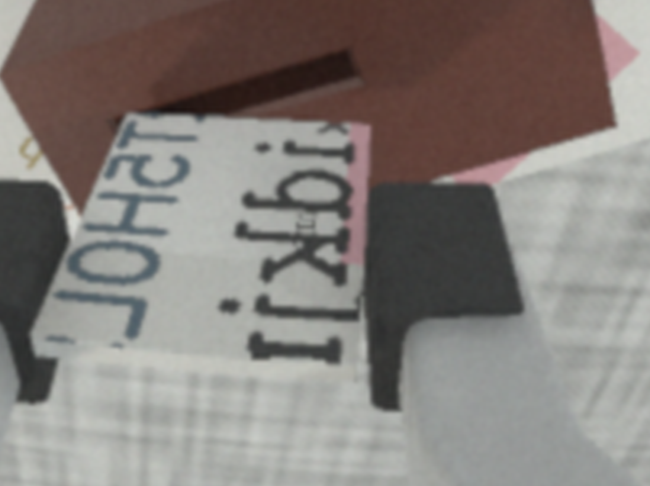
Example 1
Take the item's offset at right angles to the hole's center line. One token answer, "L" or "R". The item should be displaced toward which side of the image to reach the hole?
L

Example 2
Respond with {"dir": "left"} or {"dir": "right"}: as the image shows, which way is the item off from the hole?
{"dir": "right"}

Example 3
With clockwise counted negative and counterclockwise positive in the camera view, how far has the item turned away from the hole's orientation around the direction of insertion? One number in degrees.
-19°

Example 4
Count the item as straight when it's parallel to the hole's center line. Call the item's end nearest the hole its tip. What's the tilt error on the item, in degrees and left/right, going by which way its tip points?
5° right

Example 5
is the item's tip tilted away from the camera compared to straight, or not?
yes

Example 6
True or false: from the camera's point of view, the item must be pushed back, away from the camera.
False

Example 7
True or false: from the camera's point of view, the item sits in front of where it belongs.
False
